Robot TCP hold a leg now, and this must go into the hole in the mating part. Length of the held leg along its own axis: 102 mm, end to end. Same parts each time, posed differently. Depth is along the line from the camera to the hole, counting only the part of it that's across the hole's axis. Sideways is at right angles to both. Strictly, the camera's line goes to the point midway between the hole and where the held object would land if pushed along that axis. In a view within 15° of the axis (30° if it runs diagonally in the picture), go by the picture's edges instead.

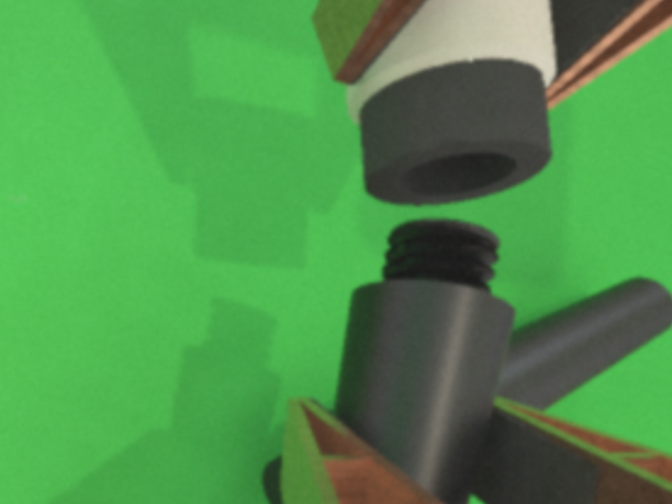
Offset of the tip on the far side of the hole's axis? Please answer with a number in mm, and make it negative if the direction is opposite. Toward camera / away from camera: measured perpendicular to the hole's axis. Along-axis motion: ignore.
+1
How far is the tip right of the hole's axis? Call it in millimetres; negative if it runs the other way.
-2
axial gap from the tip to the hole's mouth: 9 mm

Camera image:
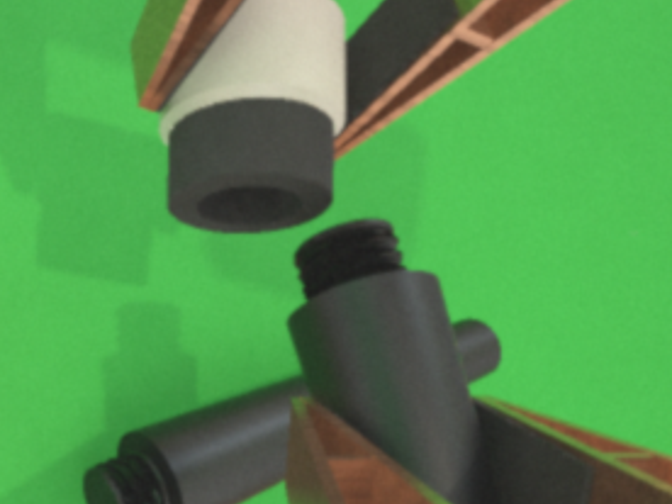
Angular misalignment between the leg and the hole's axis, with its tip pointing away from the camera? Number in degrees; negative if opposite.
+4
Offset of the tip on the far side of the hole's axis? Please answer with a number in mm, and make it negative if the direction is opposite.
+5
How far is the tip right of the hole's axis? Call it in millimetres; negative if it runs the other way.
+14
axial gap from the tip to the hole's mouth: 5 mm

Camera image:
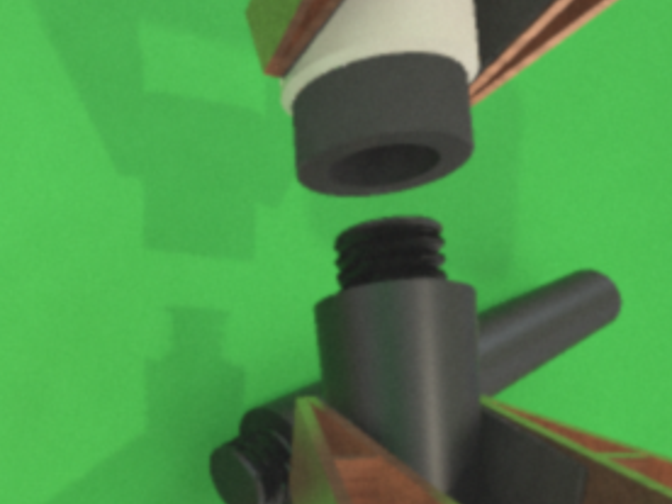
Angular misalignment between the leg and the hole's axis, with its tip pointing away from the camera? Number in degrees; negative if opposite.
0
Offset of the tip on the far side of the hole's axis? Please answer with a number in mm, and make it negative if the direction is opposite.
0
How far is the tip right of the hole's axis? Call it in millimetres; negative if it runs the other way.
0
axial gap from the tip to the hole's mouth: 11 mm

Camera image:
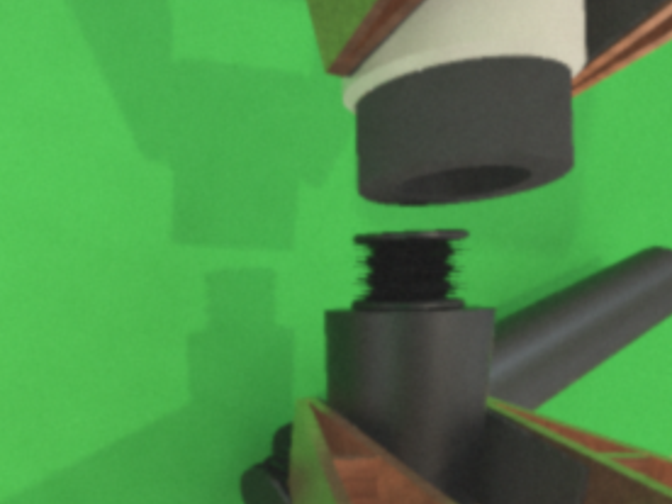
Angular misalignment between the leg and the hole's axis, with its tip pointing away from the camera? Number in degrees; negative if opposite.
-9
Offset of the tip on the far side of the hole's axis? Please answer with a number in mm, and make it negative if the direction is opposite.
+8
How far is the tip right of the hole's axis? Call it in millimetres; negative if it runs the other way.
-7
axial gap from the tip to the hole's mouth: 4 mm

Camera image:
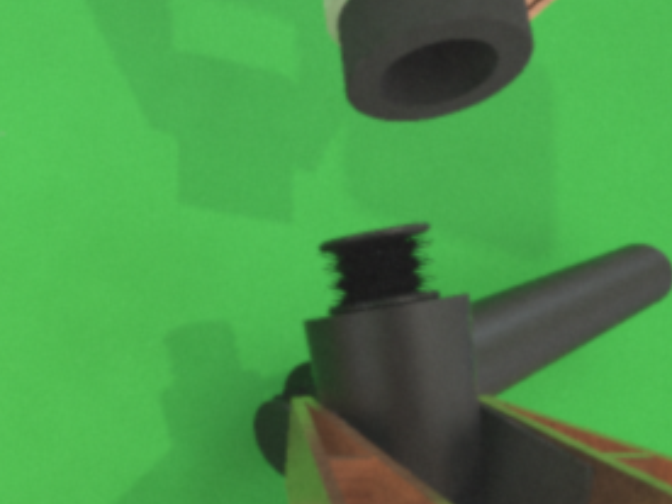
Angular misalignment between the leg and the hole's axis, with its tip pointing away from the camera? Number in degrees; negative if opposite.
-21
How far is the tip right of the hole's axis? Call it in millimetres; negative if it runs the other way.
-11
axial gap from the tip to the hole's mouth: 24 mm
